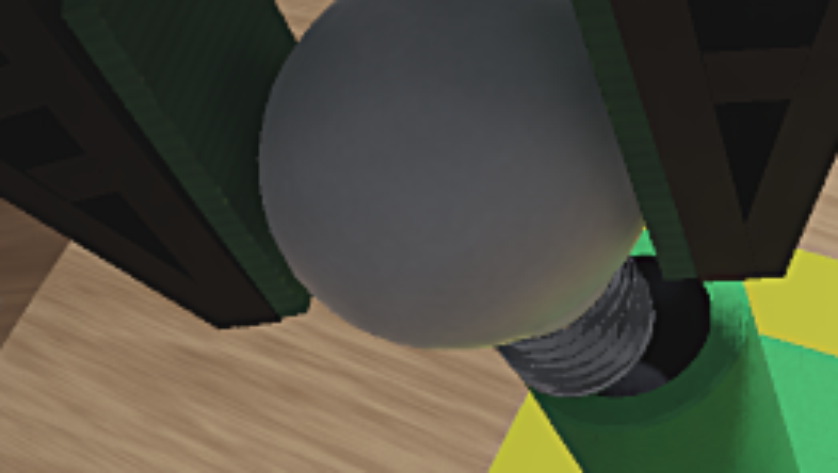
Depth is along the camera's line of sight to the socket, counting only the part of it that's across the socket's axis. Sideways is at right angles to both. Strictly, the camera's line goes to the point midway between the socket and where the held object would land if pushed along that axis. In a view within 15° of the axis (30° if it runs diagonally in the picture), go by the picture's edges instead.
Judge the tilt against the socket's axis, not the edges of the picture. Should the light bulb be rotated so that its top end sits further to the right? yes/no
yes

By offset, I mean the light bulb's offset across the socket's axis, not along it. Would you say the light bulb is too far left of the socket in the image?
Yes

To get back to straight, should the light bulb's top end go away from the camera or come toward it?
Away

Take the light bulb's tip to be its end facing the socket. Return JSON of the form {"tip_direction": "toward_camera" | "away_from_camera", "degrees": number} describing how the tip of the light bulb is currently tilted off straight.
{"tip_direction": "away_from_camera", "degrees": 6}

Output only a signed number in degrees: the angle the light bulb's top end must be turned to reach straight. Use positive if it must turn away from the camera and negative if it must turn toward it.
6
